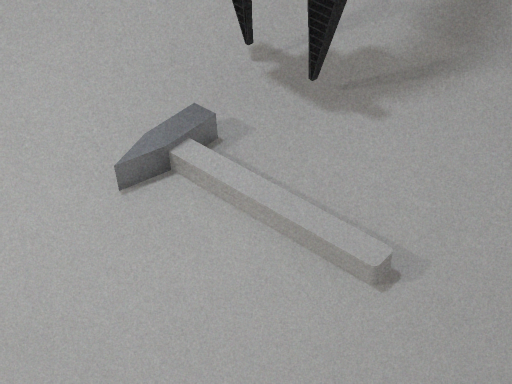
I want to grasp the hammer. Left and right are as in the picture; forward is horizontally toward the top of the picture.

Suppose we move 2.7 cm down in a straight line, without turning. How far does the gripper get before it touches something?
About 1.9 cm
